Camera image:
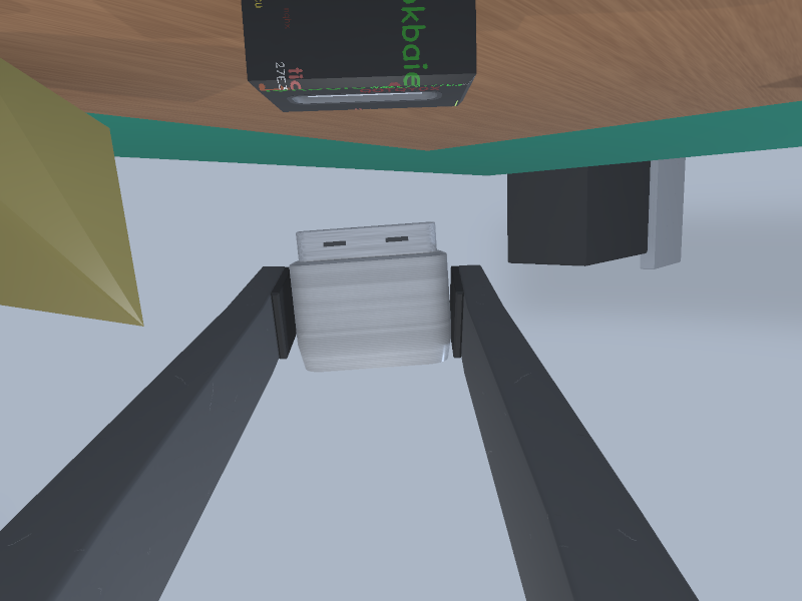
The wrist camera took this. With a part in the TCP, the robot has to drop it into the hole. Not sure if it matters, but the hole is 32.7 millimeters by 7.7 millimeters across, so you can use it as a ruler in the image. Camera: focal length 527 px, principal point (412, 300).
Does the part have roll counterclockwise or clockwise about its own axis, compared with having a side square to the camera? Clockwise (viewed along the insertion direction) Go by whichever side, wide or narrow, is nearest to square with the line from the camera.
Counterclockwise

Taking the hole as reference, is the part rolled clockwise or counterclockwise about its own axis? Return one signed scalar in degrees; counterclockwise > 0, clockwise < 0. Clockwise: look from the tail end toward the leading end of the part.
1

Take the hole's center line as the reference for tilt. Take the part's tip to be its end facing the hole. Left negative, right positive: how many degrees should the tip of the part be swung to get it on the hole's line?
2°

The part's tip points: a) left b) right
a
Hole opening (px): (365, 97)
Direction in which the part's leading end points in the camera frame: [-0.07, -0.98, -0.16]
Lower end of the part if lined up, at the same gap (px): (371, 226)
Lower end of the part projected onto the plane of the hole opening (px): (359, 97)
